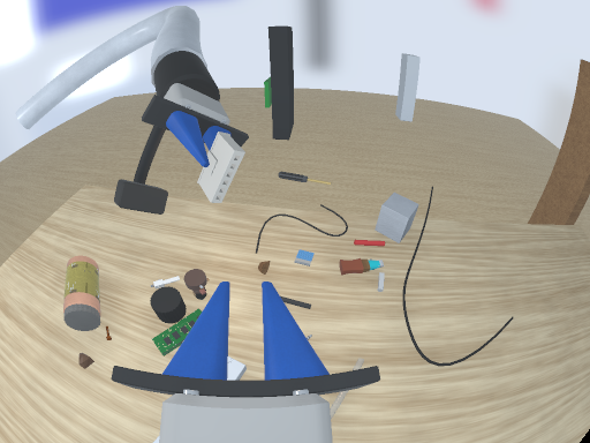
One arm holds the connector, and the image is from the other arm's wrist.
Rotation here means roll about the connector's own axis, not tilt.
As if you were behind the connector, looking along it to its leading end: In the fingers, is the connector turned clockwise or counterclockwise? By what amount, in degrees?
9 deg clockwise
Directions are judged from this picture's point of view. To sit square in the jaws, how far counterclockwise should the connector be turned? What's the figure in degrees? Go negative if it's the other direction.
-9
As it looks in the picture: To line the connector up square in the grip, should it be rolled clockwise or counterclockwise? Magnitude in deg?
9 deg clockwise
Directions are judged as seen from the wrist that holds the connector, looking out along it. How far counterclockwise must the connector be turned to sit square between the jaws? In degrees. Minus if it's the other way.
9
